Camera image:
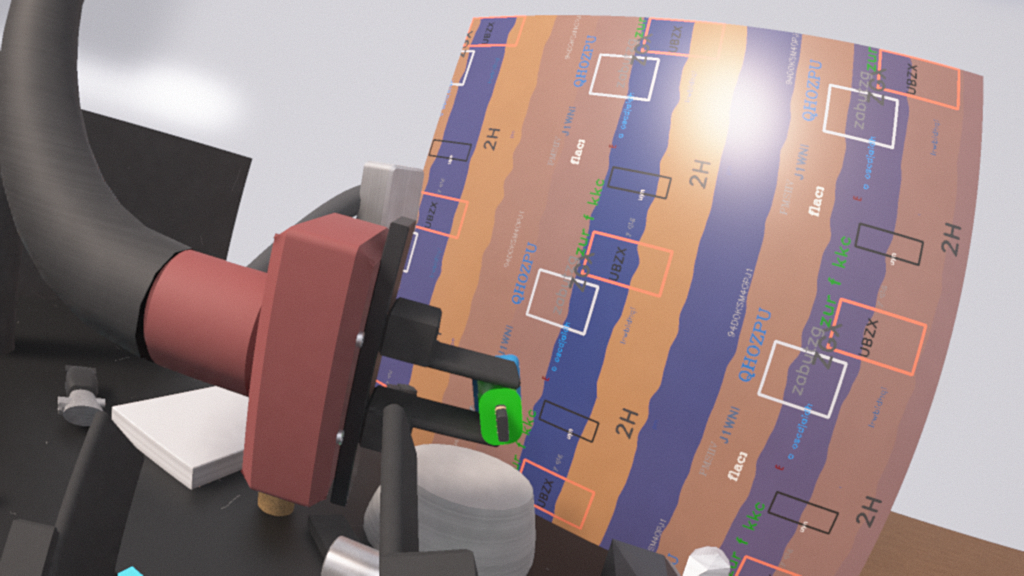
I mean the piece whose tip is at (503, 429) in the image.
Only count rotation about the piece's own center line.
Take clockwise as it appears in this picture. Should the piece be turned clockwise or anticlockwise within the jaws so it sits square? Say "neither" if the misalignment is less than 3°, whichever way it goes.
clockwise
